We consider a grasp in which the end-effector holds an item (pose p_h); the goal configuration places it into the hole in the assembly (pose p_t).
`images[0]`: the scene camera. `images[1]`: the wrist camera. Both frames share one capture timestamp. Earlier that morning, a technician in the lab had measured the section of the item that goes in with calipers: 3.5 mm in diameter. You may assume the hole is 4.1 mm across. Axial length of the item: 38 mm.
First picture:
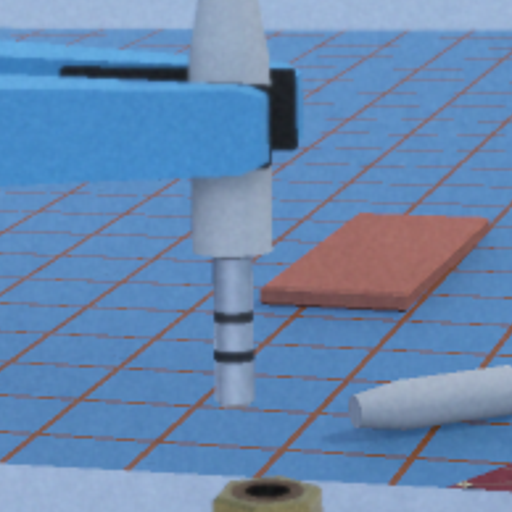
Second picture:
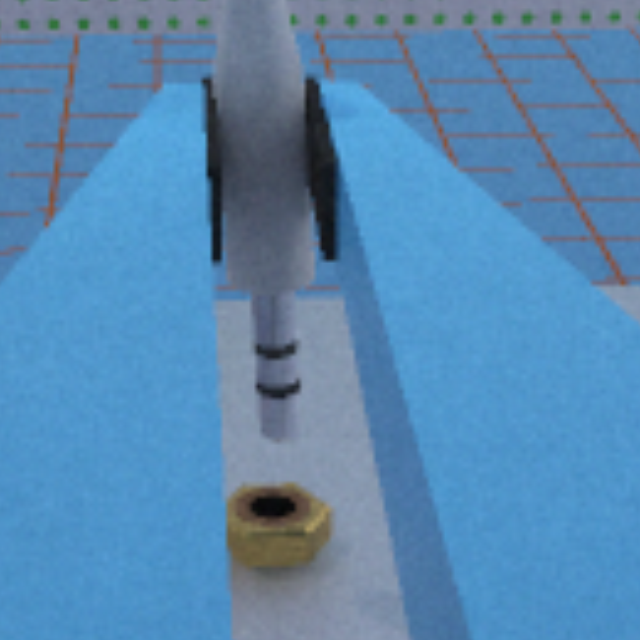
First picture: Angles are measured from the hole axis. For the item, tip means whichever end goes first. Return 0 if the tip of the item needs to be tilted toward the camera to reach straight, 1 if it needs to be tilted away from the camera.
1
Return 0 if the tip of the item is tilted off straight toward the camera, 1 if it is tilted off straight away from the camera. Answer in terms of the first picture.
0
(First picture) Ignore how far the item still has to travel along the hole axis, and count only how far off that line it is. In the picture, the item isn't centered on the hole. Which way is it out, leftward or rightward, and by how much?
Leftward, 2.6 mm
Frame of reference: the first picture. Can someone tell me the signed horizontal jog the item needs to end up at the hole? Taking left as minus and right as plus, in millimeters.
+2.6 mm
